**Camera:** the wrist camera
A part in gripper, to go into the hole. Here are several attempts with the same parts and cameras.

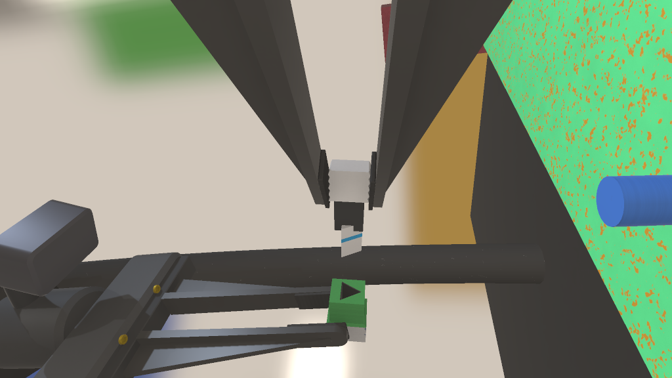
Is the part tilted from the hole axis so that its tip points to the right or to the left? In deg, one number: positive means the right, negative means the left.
0

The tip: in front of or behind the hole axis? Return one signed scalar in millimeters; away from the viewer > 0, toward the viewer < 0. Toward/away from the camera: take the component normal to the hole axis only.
0.0

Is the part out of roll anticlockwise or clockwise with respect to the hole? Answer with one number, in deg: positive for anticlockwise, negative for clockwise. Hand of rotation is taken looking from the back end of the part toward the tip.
0

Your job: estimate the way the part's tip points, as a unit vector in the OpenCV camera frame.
[0.00, 0.84, 0.54]

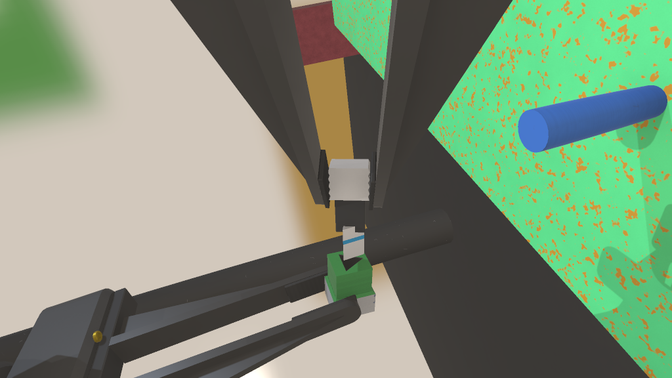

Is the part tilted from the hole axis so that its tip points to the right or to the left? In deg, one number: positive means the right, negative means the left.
1

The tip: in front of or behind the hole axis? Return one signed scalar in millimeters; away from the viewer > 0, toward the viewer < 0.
-1.4

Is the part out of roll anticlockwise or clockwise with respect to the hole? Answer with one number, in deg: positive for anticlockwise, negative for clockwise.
-22

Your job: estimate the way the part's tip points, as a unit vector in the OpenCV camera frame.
[0.03, 0.89, 0.46]

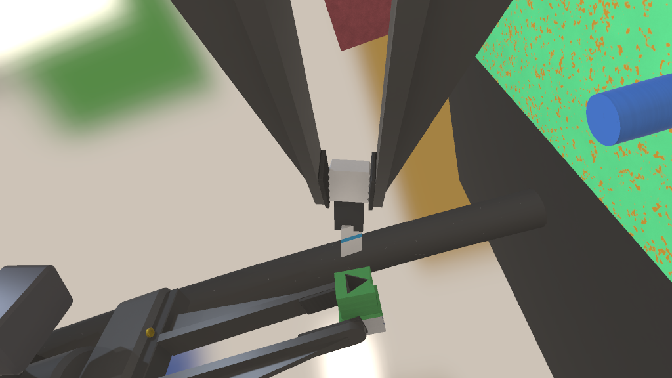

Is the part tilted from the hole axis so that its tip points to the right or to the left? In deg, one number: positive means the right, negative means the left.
-11

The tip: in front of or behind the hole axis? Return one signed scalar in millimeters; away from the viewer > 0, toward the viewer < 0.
9.4

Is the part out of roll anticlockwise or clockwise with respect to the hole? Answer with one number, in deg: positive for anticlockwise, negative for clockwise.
-9

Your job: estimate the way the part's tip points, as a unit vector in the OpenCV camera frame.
[0.00, 0.84, 0.54]

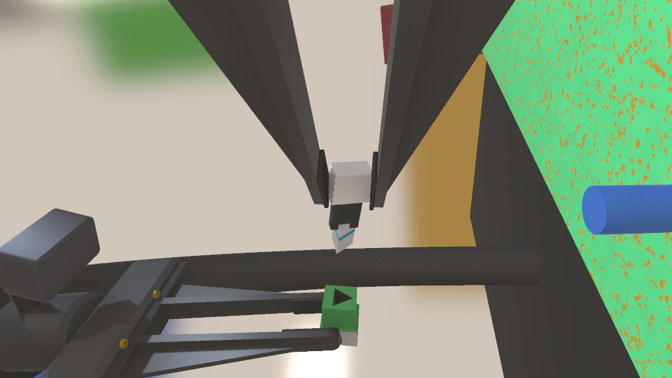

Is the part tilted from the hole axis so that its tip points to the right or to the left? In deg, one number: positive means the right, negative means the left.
-6

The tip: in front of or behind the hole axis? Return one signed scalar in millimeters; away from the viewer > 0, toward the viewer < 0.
0.1

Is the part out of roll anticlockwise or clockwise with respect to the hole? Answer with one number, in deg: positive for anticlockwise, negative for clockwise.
19

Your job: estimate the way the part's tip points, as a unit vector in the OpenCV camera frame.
[-0.10, 0.78, 0.62]

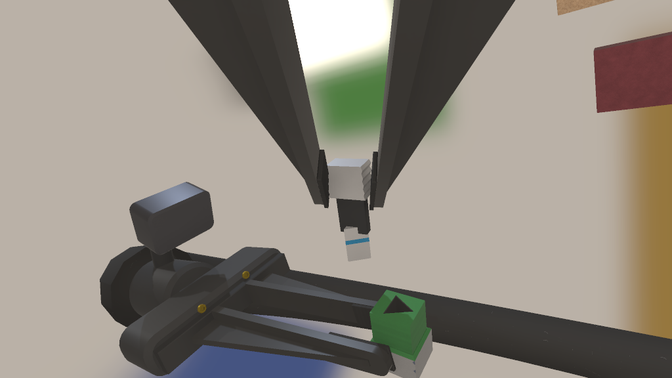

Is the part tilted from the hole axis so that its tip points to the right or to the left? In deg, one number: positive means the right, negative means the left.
-1

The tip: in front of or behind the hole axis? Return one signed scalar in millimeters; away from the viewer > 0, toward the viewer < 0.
20.7

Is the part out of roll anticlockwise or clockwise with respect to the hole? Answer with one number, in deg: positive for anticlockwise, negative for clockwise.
8

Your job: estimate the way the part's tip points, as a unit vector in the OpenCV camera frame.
[0.12, 0.92, 0.38]

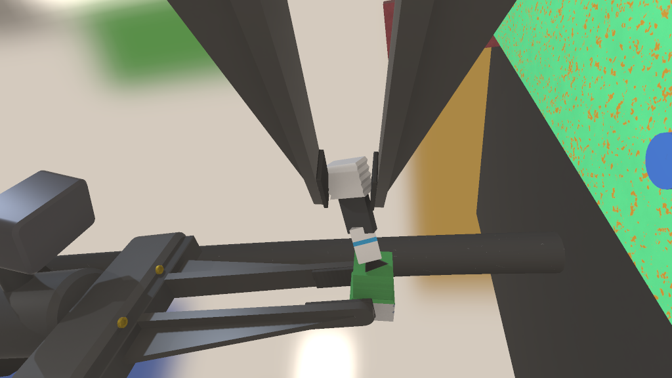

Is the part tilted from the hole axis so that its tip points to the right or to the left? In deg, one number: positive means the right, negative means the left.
15

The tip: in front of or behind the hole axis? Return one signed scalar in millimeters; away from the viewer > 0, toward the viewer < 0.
-1.0

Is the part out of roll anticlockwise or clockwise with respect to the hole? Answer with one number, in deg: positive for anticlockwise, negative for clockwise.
-21

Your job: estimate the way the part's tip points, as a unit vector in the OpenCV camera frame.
[0.26, 0.93, 0.26]
